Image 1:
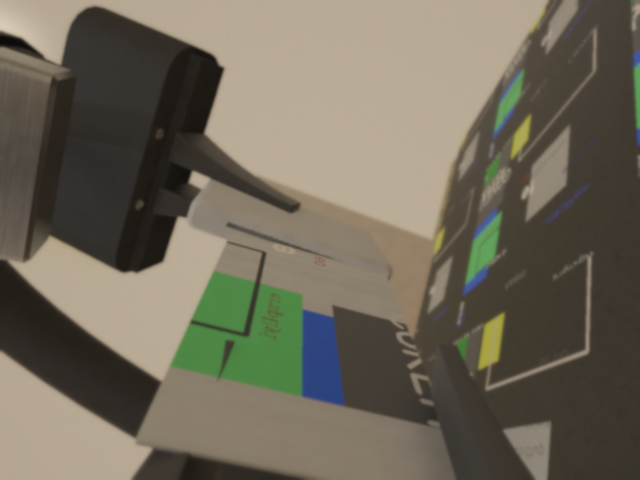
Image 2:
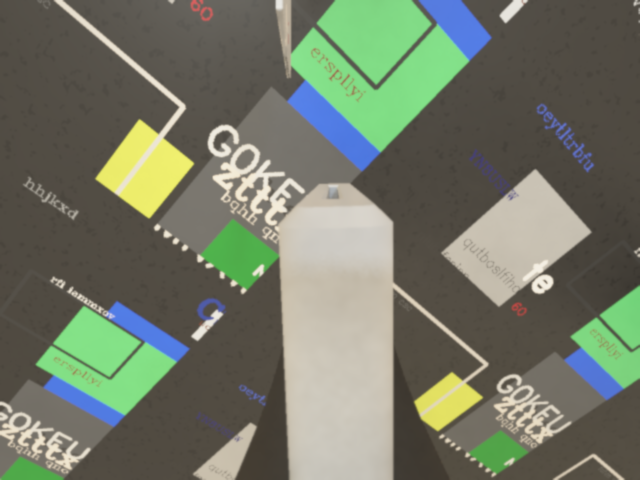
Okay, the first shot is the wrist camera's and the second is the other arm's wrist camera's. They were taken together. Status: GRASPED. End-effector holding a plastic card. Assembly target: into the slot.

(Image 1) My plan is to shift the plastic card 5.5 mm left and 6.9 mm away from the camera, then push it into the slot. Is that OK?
No. Swing the plastic card's rear end 3° right, pivoting on its leading end. Twist it 5° clockwise, as seen from its rear end. Then make that move, and guide it straight in.
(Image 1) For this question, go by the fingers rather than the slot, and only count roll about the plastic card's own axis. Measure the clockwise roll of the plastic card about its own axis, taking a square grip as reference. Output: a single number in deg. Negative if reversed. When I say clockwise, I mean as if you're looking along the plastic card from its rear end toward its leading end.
18
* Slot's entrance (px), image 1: (294, 247)
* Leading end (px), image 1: (310, 254)
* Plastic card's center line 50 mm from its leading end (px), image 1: (313, 340)
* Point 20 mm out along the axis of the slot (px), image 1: (296, 267)
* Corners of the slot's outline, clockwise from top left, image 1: (229, 222), (356, 267), (354, 271), (227, 227)
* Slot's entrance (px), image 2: (333, 189)
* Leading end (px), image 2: (285, 54)
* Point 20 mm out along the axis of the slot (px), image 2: (330, 86)
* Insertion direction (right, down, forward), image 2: [0.03, 0.99, 0.16]
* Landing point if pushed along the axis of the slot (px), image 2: (290, 190)
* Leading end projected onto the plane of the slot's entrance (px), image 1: (305, 229)
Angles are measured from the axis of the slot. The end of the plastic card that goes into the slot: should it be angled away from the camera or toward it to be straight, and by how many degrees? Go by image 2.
Toward the camera, 2°
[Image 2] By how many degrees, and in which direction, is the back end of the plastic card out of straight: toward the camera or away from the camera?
2°, toward the camera
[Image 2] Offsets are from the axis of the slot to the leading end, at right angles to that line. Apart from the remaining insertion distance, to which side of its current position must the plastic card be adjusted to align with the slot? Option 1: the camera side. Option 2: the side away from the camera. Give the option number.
1
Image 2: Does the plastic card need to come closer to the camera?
Yes.
